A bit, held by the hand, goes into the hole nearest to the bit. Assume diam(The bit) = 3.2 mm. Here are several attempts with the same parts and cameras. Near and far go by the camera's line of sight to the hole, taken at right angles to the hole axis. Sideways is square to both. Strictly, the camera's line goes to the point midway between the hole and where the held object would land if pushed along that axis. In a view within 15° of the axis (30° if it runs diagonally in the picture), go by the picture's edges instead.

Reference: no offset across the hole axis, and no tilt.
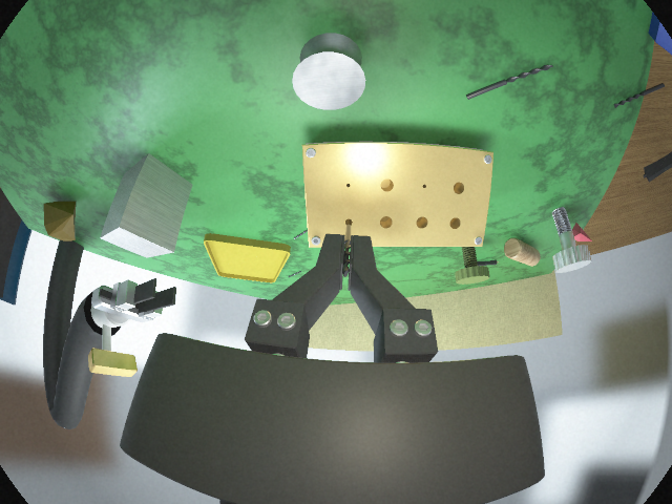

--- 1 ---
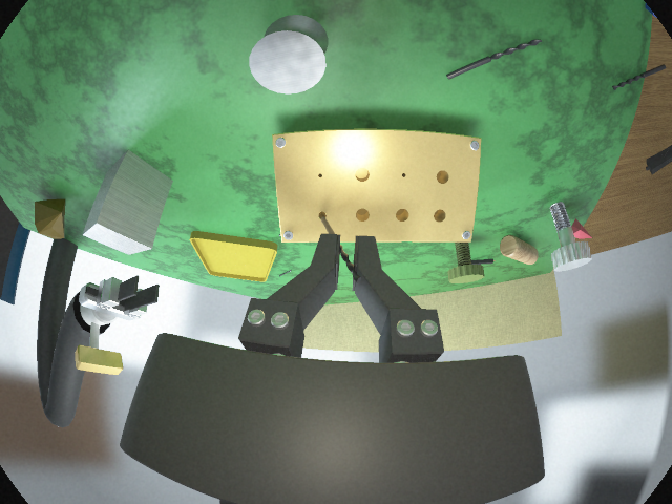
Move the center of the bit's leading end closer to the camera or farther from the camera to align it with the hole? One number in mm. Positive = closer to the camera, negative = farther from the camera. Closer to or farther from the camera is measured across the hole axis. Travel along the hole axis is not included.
1.3
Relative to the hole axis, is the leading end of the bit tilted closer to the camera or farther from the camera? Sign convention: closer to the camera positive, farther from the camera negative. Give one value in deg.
0.5
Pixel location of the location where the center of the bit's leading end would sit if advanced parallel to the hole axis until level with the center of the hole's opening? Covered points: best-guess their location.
(323, 218)

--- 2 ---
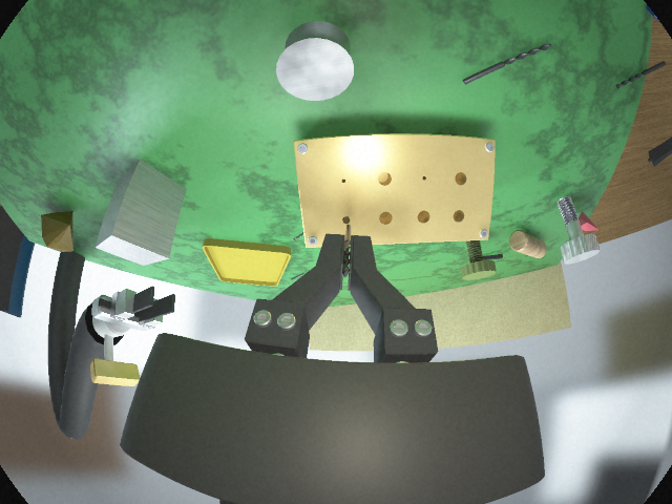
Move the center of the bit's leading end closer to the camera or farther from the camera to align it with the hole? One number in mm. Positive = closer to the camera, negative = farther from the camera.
3.7
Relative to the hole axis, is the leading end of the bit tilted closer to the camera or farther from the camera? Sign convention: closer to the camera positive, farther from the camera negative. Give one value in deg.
0.0
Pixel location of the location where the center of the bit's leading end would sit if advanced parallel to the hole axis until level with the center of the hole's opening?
(348, 226)

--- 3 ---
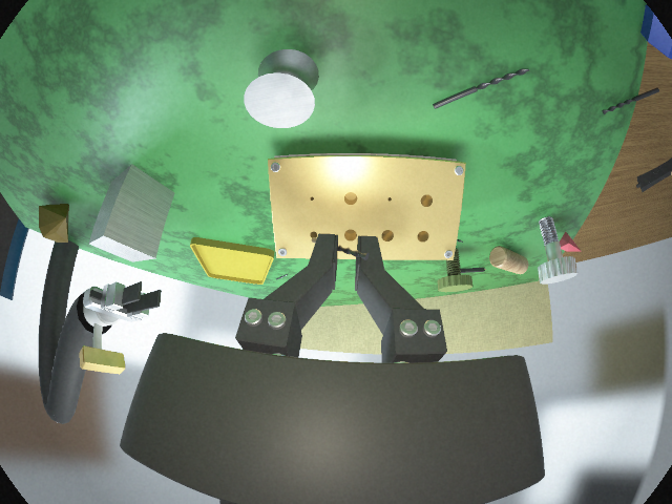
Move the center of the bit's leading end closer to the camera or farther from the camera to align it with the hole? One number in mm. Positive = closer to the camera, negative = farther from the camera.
-1.8
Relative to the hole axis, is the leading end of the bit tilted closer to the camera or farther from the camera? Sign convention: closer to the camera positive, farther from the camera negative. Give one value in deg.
-25.1
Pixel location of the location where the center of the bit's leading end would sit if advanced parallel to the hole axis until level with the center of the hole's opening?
(316, 233)

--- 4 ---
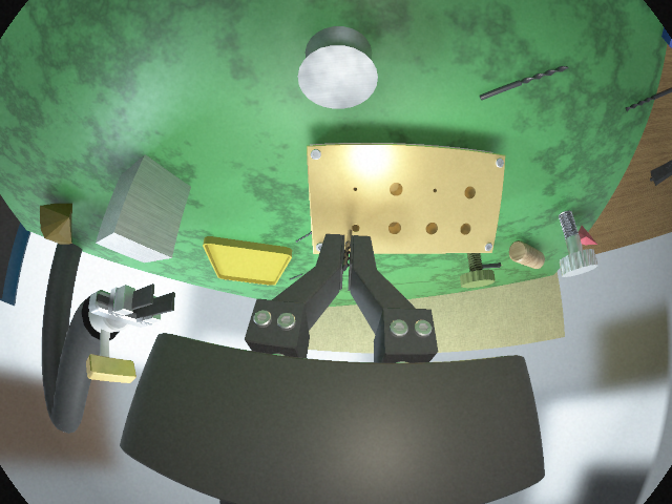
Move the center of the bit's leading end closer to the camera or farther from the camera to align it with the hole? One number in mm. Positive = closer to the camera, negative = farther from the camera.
2.3
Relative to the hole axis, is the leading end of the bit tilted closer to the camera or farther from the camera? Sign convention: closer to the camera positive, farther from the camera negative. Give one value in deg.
-5.7
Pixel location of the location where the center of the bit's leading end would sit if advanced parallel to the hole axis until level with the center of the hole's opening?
(349, 231)

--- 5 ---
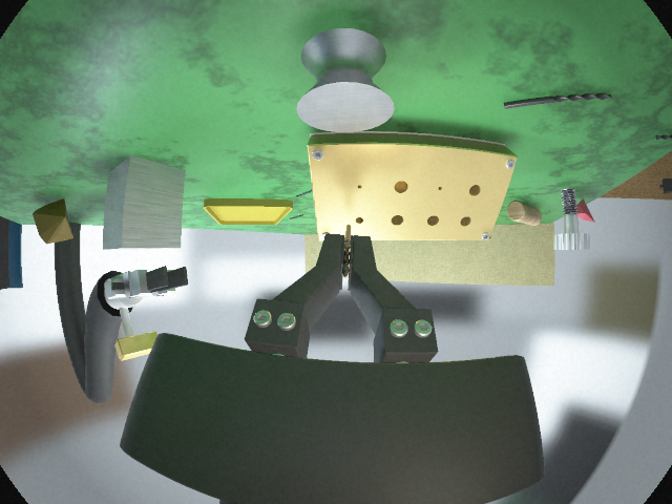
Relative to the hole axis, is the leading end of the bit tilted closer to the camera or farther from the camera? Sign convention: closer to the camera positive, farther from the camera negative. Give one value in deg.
-20.0
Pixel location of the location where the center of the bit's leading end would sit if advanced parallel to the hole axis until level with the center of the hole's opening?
(348, 220)

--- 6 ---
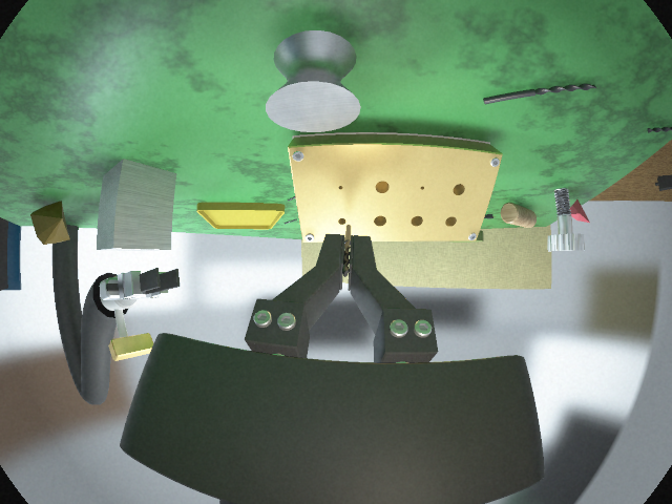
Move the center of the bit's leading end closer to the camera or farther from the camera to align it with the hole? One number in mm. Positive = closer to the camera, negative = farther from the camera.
-0.7
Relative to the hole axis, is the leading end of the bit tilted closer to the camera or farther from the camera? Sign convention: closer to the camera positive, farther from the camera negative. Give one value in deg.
-18.6
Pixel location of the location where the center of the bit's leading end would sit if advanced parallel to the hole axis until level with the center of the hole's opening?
(348, 220)

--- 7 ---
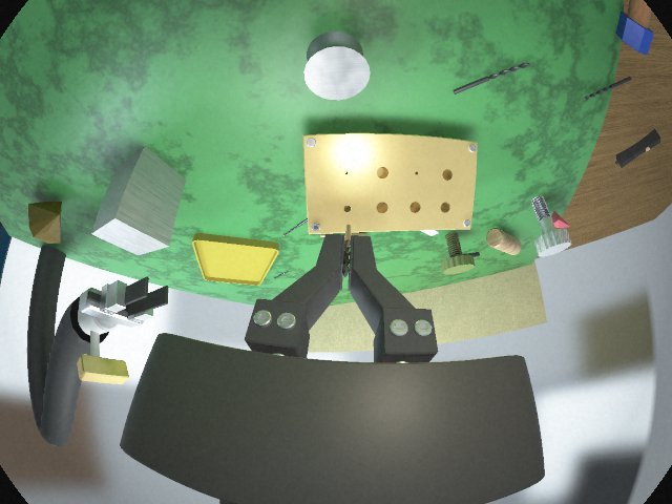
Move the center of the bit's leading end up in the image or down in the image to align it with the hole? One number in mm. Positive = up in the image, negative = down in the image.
7.0
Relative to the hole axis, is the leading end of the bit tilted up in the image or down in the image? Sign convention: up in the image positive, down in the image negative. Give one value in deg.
1.4
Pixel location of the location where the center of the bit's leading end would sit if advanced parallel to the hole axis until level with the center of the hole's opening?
(346, 218)
